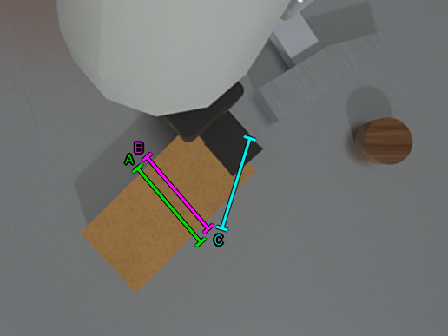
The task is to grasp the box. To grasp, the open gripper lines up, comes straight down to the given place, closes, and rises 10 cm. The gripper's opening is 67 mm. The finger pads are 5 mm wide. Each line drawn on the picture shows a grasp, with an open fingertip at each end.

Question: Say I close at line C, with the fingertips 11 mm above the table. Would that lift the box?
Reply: No.
